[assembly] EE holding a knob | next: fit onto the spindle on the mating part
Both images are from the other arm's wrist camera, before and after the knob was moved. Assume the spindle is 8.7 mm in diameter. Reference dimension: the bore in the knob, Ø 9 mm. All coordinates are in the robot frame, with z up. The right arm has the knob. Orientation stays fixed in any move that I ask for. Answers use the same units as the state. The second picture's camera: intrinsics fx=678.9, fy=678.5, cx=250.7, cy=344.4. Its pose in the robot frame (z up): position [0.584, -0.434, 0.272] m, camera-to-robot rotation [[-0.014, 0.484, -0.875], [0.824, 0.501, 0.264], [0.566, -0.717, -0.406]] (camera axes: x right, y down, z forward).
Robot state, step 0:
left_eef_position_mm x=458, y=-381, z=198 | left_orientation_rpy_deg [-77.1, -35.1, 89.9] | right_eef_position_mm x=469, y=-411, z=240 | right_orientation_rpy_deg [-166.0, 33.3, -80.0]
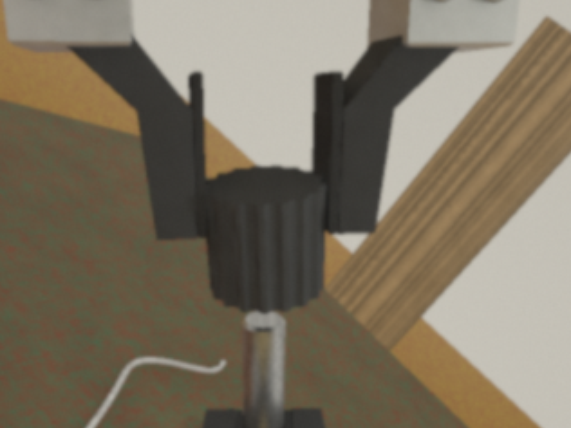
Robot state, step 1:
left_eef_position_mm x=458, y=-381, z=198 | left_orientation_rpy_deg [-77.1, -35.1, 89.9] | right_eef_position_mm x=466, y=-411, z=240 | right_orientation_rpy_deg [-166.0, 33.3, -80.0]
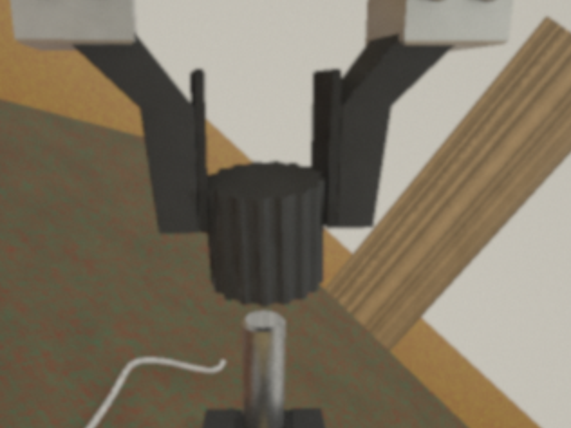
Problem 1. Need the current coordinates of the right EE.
x=466, y=-411, z=240

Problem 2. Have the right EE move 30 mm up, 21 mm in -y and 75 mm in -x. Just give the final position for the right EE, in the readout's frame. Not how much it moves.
x=391, y=-432, z=270

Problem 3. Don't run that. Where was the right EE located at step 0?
x=469, y=-411, z=240
